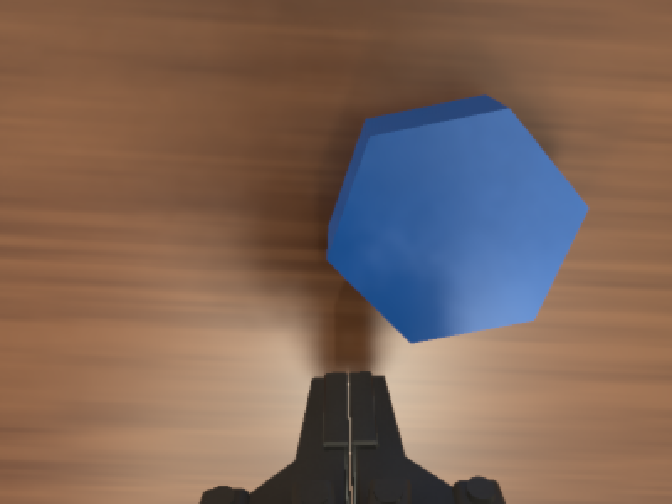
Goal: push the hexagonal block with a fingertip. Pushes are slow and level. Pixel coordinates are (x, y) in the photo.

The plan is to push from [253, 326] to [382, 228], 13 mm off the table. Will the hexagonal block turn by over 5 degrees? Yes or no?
Yes
